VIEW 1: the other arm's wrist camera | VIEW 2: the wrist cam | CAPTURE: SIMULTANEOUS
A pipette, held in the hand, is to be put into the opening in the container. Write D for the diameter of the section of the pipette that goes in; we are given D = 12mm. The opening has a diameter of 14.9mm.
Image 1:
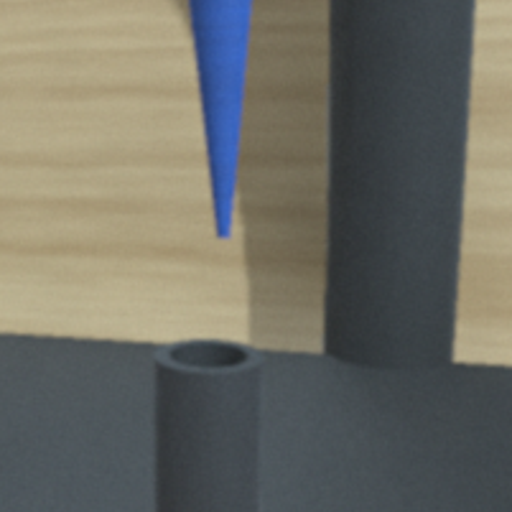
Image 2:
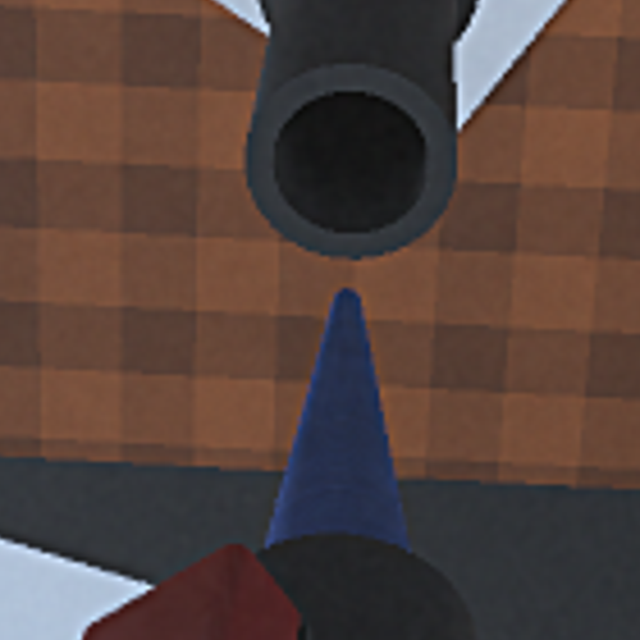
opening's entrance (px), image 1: (208, 355)
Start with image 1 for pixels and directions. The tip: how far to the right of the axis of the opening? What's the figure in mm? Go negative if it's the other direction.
2.5
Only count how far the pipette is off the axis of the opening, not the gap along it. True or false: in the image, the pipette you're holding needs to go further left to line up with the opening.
True
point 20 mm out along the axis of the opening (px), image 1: (209, 252)
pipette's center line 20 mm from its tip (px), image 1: (221, 129)
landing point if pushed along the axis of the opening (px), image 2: (356, 189)
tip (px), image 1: (223, 237)
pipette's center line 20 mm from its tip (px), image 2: (342, 420)
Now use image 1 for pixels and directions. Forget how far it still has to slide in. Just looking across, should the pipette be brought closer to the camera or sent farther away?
closer
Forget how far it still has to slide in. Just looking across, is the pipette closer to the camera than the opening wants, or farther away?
farther away
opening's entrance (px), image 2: (350, 163)
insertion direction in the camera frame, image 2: [0.02, -0.36, 0.93]
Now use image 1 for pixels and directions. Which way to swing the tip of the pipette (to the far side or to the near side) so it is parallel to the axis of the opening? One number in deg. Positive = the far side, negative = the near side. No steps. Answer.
1
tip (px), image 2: (347, 301)
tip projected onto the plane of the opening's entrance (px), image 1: (221, 353)
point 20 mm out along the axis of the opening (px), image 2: (342, 258)
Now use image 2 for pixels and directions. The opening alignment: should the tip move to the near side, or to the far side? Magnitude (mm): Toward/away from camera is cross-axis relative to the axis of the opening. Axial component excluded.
2.6 mm to the near side
